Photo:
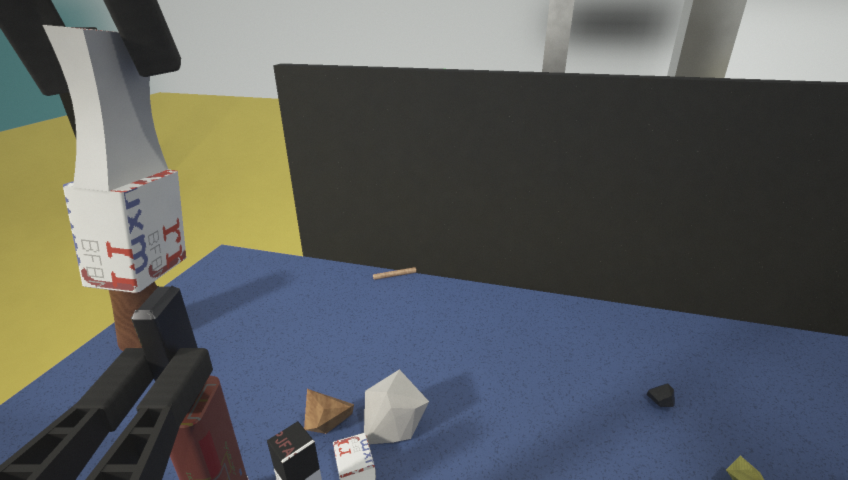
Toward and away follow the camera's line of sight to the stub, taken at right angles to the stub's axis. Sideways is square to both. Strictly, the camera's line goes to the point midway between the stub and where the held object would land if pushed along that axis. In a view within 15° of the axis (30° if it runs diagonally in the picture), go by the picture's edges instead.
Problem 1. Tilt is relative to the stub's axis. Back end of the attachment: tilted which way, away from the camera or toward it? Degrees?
Away from the camera, 2.4°

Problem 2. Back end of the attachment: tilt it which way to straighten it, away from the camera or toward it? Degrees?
Toward the camera, 2.4°

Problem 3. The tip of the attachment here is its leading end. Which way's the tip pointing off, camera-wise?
Toward the camera.

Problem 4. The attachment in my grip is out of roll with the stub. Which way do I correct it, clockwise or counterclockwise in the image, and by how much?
Counterclockwise, by 4.5°.

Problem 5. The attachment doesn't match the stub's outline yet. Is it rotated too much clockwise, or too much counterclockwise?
It's rotated too much clockwise.

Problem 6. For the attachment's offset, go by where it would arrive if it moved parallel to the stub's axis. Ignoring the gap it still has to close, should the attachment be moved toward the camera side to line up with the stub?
No

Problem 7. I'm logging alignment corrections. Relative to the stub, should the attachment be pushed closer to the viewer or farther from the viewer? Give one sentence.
It should be pushed farther from the viewer.

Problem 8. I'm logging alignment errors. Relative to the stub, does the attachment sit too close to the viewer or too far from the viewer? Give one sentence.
It sits too close to the viewer.

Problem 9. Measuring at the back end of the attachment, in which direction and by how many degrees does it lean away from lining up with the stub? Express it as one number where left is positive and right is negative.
-8.5°

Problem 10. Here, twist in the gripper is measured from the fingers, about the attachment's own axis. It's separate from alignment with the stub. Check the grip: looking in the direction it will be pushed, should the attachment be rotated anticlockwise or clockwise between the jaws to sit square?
It should be rotated anticlockwise between the jaws.

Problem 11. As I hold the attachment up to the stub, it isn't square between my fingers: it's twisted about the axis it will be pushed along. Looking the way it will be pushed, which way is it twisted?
Clockwise

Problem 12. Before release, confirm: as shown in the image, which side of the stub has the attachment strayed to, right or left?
Left

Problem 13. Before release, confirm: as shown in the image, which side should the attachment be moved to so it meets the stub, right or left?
Right
